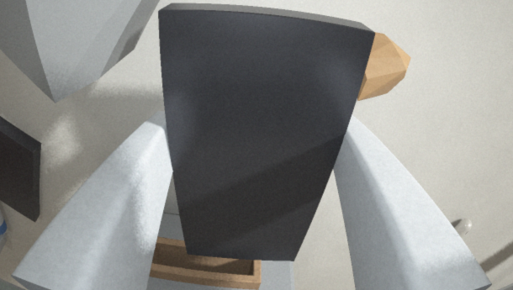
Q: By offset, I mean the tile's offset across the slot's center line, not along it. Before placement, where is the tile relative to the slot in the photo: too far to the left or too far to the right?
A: It's too far to the right.
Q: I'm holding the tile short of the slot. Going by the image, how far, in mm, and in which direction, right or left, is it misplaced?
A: 12.5 mm, right
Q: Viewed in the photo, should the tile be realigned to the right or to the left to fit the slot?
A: Left
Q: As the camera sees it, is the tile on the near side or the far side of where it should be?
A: the near side
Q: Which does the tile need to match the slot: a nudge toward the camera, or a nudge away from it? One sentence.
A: It needs a nudge away from the camera.
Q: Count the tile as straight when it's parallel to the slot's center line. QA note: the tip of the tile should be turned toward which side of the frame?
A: Left
